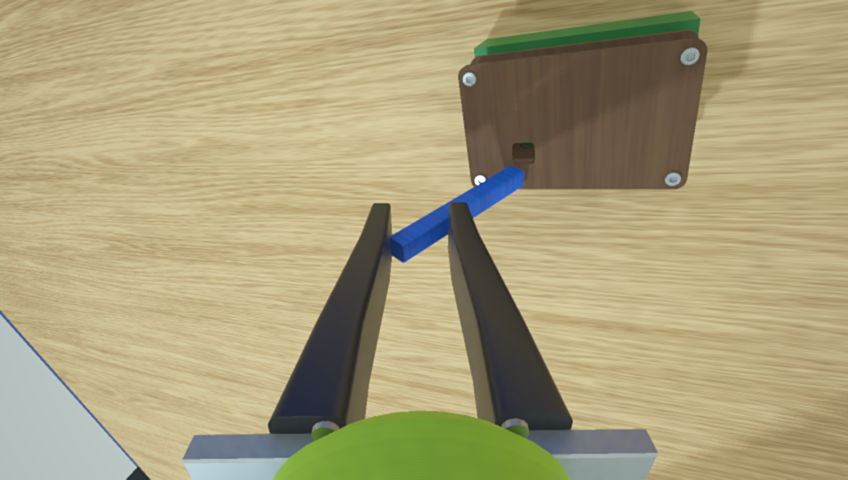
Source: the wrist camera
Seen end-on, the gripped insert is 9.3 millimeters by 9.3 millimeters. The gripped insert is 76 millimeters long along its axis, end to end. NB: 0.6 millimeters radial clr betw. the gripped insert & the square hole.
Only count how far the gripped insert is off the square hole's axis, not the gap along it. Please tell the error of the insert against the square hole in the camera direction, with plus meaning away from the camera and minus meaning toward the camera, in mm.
+11.2 mm

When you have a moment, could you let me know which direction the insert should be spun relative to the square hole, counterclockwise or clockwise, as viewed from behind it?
Counterclockwise

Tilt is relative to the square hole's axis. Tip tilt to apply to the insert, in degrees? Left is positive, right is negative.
+23.4°

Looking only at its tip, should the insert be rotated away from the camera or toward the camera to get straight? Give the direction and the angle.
Away from the camera, 11.3°

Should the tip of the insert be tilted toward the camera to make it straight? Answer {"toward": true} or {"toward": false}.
{"toward": false}
